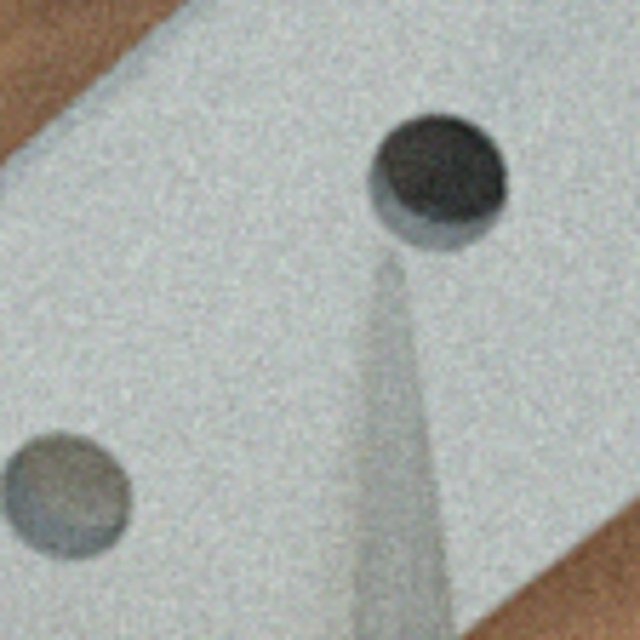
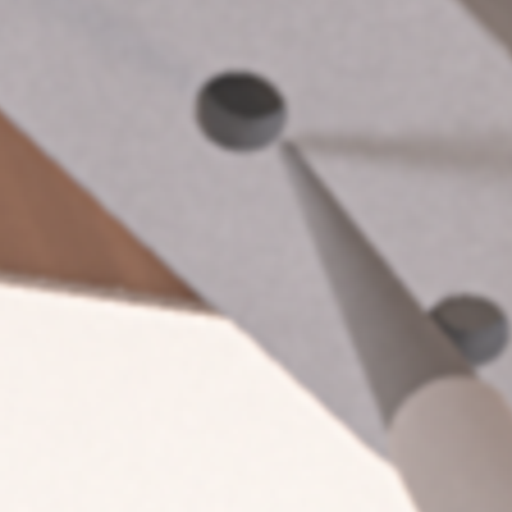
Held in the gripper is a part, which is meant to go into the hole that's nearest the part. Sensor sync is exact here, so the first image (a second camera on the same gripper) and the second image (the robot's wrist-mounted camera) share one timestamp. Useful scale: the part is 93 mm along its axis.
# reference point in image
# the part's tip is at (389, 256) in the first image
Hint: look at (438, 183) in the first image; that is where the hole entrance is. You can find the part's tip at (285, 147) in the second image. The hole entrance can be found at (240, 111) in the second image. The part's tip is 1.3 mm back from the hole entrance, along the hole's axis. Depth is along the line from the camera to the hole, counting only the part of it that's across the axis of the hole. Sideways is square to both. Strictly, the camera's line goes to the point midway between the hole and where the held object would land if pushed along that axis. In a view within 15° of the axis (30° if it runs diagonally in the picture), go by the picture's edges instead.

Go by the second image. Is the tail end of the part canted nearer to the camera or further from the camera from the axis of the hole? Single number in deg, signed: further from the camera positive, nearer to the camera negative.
-12
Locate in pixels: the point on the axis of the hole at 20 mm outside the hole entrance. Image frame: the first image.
(388, 295)
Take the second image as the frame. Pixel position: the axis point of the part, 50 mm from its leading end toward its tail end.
(466, 462)
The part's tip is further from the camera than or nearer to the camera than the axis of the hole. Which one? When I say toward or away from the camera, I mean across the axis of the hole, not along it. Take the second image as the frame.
Further
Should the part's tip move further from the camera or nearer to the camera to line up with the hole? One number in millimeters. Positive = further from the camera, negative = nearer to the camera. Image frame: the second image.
-1.2
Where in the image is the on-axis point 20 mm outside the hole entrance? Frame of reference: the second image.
(199, 254)
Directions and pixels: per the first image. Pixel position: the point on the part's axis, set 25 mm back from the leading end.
(402, 583)
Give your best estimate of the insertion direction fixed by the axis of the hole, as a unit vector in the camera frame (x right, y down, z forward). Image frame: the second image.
[-0.03, -0.44, 0.90]
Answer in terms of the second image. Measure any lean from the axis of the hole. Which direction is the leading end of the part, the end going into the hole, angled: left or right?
left
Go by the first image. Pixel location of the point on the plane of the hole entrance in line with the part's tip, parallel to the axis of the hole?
(392, 249)
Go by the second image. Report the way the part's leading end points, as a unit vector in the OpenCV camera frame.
[-0.34, -0.30, 0.89]
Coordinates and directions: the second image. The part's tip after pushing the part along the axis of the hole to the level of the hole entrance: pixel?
(287, 139)
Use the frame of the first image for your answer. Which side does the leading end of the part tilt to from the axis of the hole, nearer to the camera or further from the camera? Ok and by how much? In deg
Nearer, 14 degrees
